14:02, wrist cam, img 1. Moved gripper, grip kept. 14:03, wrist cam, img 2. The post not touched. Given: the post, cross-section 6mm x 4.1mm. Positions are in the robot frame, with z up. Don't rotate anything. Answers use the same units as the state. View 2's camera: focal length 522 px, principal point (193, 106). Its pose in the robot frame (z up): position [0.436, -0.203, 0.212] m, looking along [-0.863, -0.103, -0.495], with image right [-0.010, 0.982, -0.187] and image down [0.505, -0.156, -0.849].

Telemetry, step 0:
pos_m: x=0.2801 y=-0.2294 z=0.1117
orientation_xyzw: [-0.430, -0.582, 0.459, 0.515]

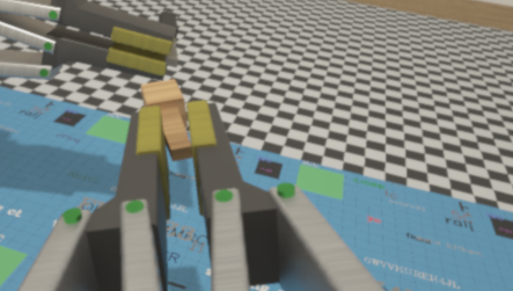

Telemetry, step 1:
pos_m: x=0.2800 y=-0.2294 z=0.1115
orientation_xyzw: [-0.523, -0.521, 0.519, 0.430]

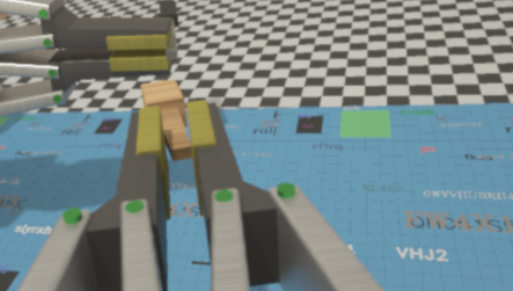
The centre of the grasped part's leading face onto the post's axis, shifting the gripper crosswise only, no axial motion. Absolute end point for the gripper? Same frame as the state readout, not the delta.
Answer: x=0.2793 y=-0.2227 z=0.1121

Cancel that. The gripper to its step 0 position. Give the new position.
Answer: x=0.2801 y=-0.2294 z=0.1117

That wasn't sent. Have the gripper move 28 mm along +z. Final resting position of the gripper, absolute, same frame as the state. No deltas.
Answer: x=0.2800 y=-0.2294 z=0.1395
